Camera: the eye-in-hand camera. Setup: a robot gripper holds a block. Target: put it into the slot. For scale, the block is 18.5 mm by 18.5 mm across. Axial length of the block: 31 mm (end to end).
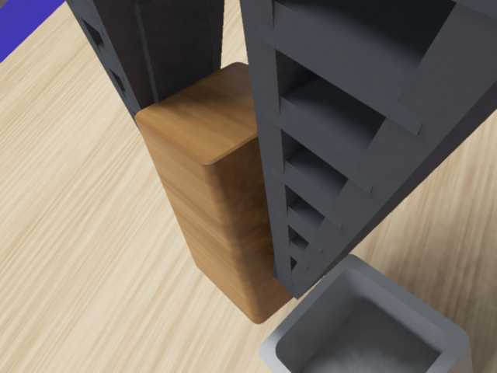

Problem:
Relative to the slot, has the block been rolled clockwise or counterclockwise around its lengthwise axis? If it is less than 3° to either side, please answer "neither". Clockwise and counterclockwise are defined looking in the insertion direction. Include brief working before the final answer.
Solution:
Across its tip, its midline runs from (222,293) to (303,230)
Matched to the slot, that would run from (222,292) to (304,231)
So it's rolled about 1° counterclockwise
=> neither
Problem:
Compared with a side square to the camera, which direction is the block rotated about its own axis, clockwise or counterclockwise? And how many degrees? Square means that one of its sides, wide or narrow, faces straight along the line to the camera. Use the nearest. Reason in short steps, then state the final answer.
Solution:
Across its tip, its midline runs from (222,293) to (303,230)
Square to the camera, that would run from (213,274) to (317,246)
So it's rolled about 29° counterclockwise
=> Counterclockwise, 29°
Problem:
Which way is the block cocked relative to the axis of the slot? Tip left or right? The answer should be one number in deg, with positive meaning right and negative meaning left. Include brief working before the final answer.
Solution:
Tip at (265,260)
30 mm back along its center line: (225,110)
If it were straight, that would be at (179,142)
The difference has a component of 42.7 px right
At about 7.35 px/mm, that's 42.7 / 7.35 = 5.8 mm
Its rear end leans asin(5.8 / 30) = 11° that way, so its tip points left
=> -11
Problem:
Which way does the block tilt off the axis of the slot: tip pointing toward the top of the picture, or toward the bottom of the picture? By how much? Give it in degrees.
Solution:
Down, 9°
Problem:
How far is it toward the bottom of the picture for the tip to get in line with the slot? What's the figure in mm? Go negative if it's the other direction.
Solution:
13.2
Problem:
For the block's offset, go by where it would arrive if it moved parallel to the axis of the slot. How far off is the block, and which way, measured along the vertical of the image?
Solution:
13.2 mm toward the top
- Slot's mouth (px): (355,344)
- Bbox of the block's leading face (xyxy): [193, 208, 342, 328]
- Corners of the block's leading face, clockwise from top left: (193,263), (270,208), (342,257), (258,328)
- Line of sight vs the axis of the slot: 23°
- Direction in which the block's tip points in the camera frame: [0.19, 0.76, 0.61]
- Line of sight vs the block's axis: 42°
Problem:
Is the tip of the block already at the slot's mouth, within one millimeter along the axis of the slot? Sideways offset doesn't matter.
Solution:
No
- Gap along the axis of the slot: 8.7 mm
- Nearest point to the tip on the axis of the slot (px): (342,322)
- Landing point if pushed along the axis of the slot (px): (282,283)
